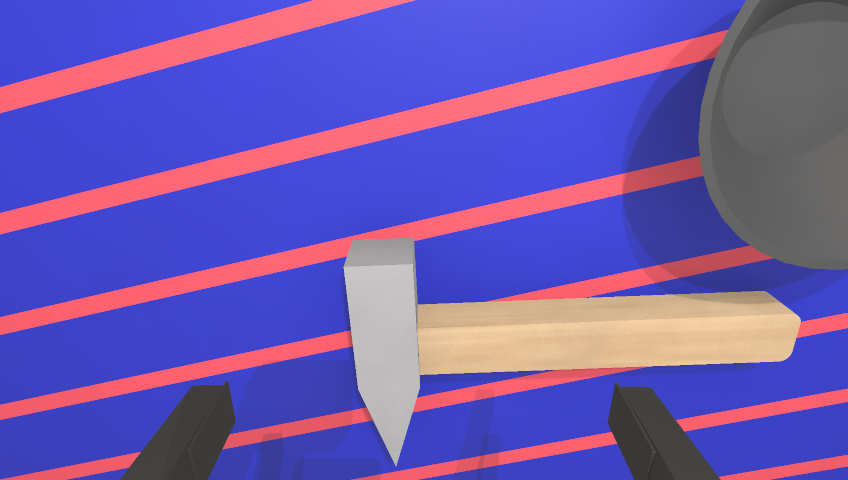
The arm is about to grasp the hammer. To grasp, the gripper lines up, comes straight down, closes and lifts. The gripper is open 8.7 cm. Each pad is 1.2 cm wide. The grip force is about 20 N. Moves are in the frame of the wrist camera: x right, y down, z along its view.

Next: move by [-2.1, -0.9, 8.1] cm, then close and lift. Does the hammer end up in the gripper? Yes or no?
No

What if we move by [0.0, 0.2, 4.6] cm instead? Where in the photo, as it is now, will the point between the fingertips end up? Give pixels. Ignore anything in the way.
[422, 362]

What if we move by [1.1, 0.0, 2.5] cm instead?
[463, 373]

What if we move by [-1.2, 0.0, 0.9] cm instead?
[371, 390]

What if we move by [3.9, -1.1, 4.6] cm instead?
[543, 322]

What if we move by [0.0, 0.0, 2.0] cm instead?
[422, 378]

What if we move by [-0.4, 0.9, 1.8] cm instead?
[408, 415]

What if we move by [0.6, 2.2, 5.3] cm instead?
[439, 414]
